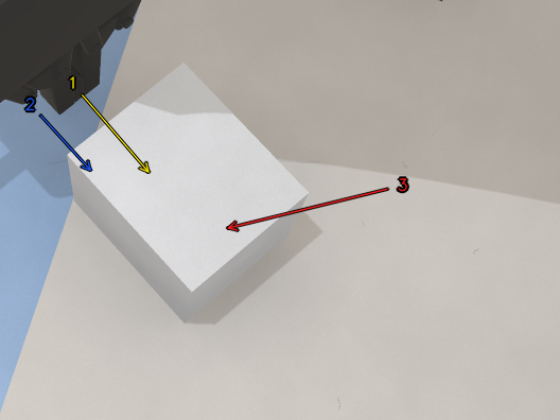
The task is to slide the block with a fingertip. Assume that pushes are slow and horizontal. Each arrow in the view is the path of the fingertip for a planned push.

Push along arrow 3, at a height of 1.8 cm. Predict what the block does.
It slides, and turns clockwise by about 30° (seen from above).
